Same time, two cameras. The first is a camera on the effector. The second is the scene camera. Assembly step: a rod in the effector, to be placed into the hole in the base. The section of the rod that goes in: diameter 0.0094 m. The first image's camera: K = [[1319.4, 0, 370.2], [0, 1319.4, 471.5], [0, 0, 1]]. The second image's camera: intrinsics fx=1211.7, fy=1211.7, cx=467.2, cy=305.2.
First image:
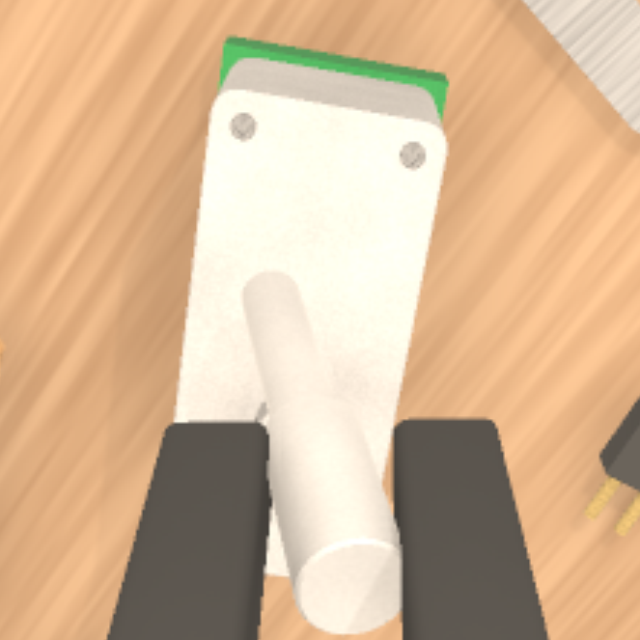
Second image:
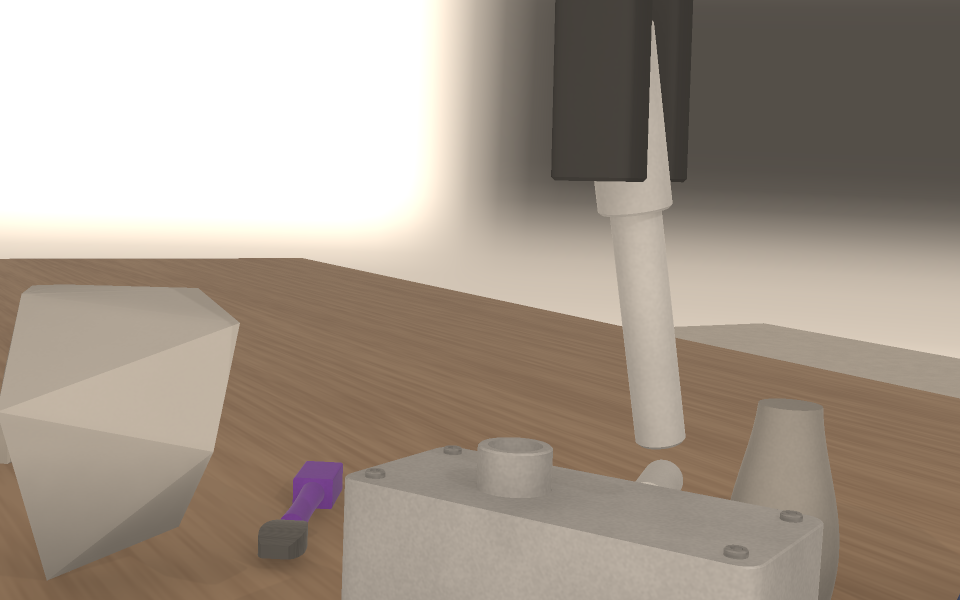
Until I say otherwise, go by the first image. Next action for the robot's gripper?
Swing the rod's back end 11 degrees left and 5 degrees to the near side, pivoting on its leading end. Move the rod 7 mm right and 27 mm to the far side. Then guide it straight in.
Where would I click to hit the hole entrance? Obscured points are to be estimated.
(294, 446)
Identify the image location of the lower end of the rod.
(270, 296)
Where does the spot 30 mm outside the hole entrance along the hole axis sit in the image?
(287, 529)
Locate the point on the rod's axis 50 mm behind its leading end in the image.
(317, 460)
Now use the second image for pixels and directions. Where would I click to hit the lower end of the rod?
(660, 441)
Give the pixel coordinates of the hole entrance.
(515, 445)
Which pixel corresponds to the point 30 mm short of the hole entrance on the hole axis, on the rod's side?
(522, 293)
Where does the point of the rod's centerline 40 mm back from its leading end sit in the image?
(638, 234)
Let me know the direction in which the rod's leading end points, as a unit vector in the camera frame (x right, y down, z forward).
[0.14, 0.97, 0.22]
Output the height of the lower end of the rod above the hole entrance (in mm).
4 mm
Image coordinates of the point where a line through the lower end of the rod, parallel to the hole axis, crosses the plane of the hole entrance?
(659, 461)
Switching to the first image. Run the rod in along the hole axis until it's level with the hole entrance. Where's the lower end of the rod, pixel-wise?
(271, 288)
